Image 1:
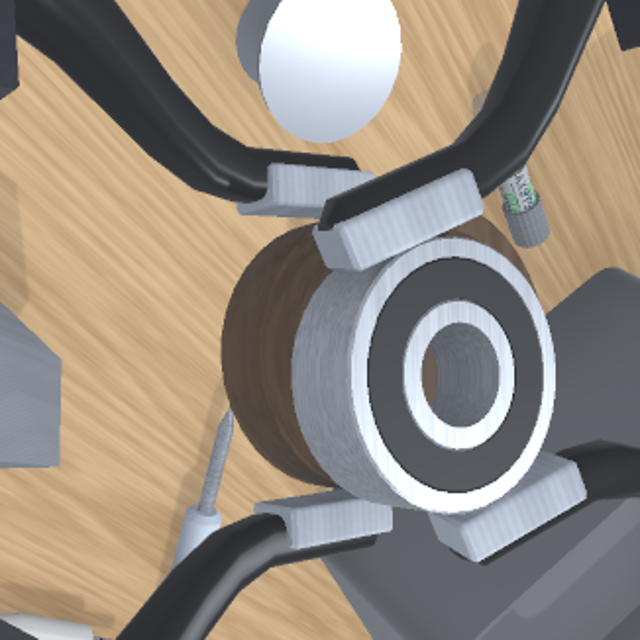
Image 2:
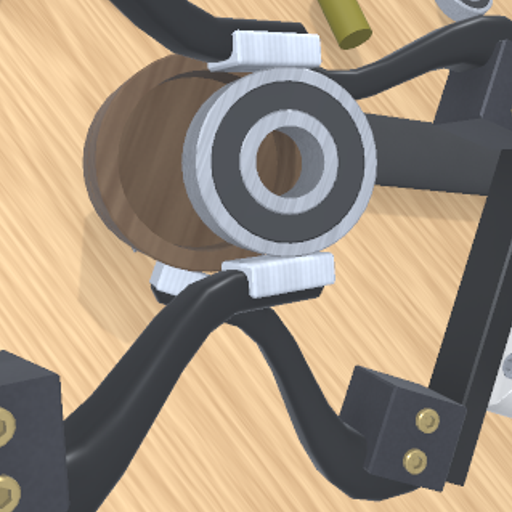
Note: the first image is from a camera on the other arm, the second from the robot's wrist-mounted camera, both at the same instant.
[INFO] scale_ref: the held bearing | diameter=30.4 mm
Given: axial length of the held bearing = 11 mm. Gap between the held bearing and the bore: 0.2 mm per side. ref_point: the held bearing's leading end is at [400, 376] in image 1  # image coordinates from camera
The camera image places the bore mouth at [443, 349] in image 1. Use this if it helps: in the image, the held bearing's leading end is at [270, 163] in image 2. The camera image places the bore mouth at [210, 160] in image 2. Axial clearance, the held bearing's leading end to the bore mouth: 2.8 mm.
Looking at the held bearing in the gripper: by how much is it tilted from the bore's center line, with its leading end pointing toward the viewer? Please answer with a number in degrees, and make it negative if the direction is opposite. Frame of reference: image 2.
0

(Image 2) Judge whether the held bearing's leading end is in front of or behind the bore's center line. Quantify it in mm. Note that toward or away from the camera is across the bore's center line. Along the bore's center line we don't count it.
9.6 mm behind

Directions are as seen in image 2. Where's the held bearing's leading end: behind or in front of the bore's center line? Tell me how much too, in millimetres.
9.6 mm behind

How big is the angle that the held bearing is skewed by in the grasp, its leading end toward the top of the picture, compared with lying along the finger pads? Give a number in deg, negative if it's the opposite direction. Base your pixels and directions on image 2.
0

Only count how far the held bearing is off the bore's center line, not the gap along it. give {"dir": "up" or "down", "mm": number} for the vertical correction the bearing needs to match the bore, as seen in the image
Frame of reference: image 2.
{"dir": "up", "mm": 1.2}
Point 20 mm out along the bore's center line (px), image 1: [564, 343]
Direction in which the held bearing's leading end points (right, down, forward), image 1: [-0.61, 0.00, 0.79]
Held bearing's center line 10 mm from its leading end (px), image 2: [289, 162]
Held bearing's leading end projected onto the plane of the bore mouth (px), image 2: [265, 163]
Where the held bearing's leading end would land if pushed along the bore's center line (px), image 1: [386, 376]
